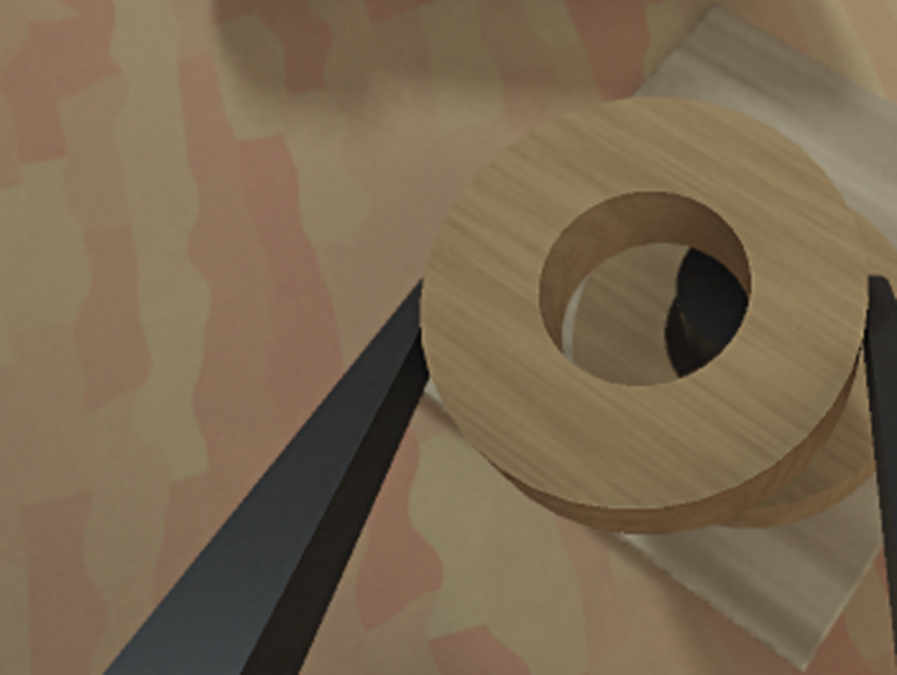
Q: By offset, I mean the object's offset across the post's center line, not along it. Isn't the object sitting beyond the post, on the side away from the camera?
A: No
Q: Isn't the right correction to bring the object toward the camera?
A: No
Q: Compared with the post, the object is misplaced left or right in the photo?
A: Left
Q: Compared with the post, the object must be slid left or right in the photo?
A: Right
